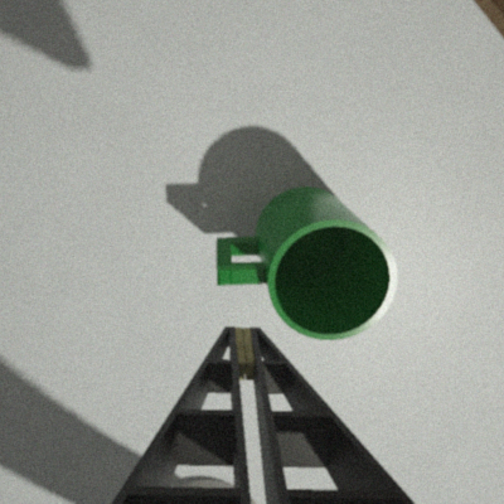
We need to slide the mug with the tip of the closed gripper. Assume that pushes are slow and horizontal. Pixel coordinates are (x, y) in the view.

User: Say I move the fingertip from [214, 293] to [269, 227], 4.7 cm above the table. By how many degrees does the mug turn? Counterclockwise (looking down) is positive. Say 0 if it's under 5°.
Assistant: -40
